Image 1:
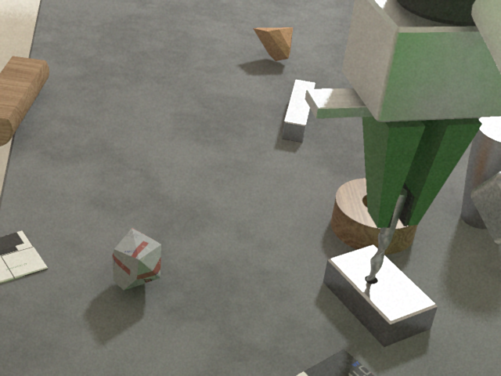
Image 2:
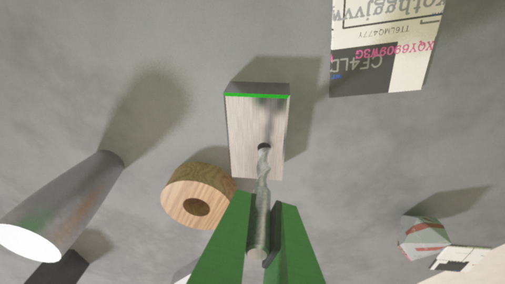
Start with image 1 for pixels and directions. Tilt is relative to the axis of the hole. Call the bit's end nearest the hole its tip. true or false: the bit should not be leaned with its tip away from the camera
true

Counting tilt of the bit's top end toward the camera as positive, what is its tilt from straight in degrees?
6°

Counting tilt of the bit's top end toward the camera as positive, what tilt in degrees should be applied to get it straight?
-6°

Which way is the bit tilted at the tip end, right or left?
Left

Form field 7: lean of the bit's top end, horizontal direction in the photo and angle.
Right, 4°

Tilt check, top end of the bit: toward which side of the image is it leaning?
Right
